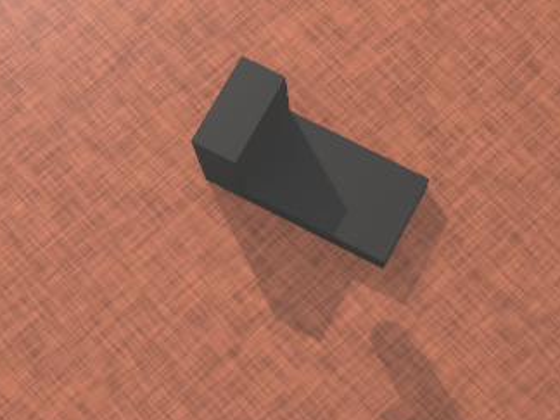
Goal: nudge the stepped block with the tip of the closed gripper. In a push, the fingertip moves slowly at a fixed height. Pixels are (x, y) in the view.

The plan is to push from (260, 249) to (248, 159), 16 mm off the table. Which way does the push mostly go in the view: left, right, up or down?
up

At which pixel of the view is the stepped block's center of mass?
(287, 158)

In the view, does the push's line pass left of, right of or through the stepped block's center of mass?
Left of it

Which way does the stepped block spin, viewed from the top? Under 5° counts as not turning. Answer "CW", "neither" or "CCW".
CW
